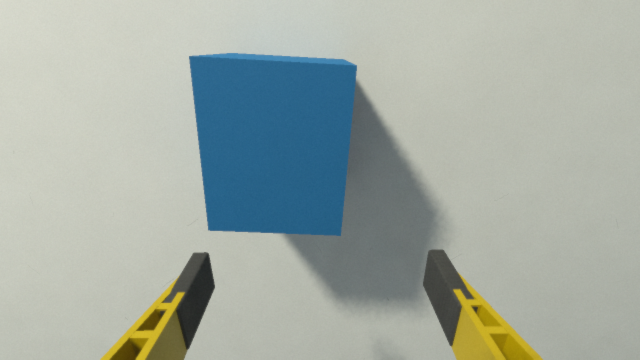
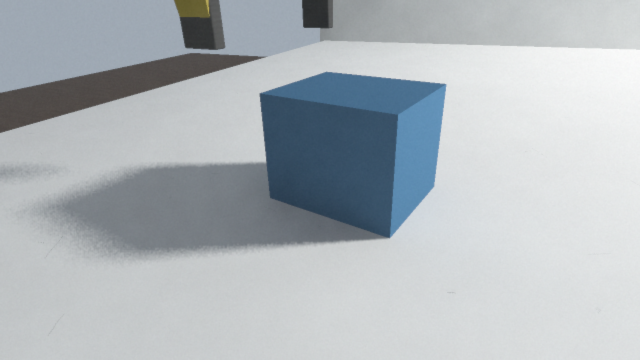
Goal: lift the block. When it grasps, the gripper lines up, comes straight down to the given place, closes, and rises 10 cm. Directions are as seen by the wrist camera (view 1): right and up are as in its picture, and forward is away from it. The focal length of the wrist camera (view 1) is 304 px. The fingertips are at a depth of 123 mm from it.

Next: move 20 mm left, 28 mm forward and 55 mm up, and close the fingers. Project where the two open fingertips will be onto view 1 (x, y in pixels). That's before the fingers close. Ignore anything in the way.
[193, 142] and [366, 141]

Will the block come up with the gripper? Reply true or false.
true

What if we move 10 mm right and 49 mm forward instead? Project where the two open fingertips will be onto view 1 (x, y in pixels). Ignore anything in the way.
[261, 244] and [412, 242]

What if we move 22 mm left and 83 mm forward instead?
[223, 233] and [350, 232]
